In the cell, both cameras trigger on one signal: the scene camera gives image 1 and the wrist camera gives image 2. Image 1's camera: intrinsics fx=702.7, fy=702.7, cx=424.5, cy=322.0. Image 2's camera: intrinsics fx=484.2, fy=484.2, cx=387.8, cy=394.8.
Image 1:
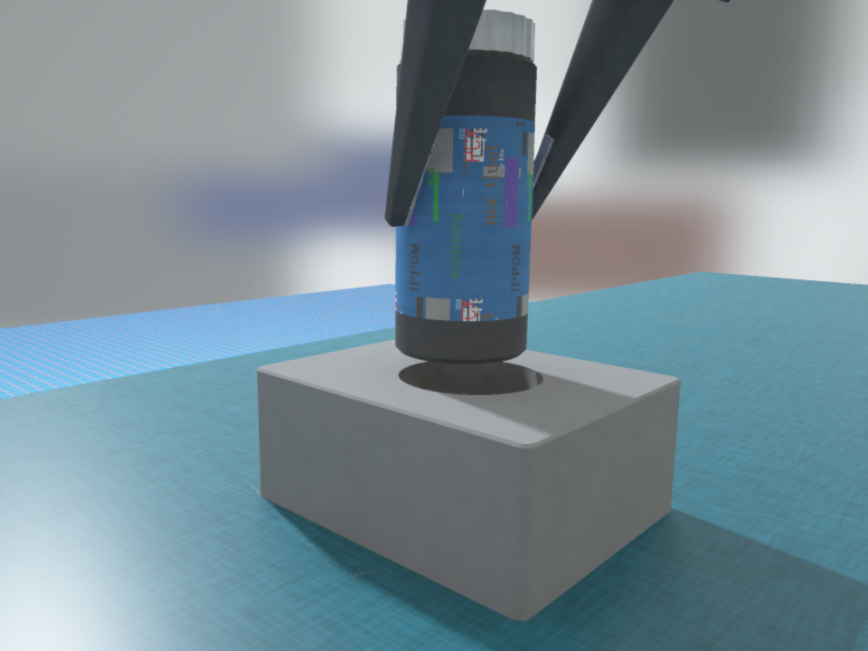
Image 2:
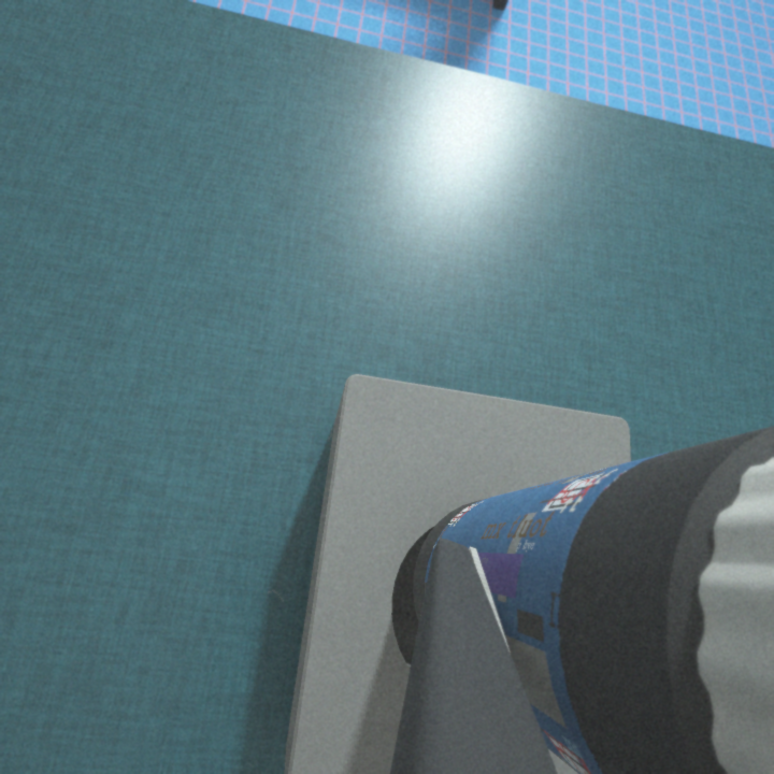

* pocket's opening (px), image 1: [470, 375]
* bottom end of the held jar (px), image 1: [460, 350]
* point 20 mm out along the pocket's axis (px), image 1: [471, 321]
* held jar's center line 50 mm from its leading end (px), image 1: [463, 213]
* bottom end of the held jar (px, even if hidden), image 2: [494, 587]
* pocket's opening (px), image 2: [479, 606]
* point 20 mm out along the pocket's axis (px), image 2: [506, 615]
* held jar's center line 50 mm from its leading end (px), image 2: [595, 609]
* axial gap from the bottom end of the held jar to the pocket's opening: 8 mm
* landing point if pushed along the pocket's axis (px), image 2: [484, 585]
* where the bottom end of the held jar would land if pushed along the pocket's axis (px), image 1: [460, 371]
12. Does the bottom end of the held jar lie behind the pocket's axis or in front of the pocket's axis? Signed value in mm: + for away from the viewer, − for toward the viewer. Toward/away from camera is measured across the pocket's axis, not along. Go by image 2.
0
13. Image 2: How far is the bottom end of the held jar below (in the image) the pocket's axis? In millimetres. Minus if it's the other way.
-6
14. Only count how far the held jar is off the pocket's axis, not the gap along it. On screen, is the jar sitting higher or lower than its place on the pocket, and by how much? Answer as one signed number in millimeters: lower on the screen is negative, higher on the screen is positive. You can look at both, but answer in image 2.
+6 mm
